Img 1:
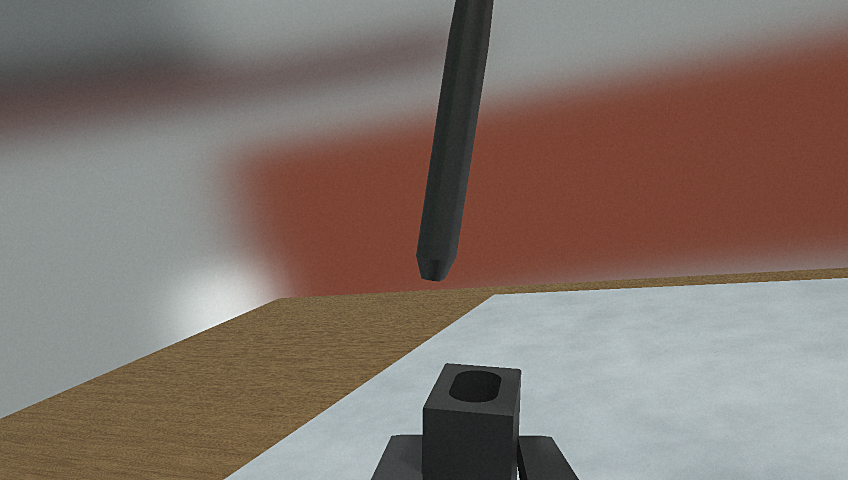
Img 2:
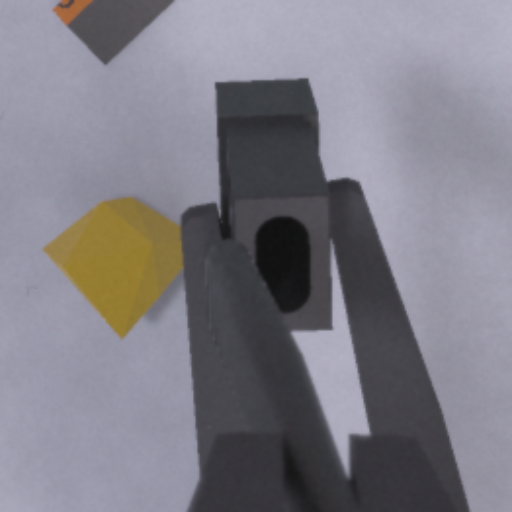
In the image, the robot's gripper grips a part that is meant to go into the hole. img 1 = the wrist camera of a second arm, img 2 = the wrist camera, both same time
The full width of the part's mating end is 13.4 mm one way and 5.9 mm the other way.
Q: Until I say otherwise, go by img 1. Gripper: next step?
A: Tilt the part's back end 7 deg left and 5 deg towards the camera, pivoting on its leading end. Move the part 7.9 mm right and 6.8 mm towards the camera. Then guide it straight in.
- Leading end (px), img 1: (433, 278)
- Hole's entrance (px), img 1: (475, 385)
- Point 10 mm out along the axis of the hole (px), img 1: (477, 329)
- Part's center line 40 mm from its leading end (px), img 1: (467, 53)
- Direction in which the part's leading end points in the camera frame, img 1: [-0.15, 0.99, 0.08]
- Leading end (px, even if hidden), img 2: (224, 279)
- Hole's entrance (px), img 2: (283, 265)
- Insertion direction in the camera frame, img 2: [0.01, -0.25, 0.97]
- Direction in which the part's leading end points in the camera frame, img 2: [-0.10, -0.15, 0.98]
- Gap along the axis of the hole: 17.3 mm
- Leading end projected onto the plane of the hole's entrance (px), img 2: (222, 232)
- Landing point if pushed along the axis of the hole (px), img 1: (431, 370)

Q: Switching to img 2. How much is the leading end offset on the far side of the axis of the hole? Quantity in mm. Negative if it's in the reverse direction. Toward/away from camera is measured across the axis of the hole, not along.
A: -6.2
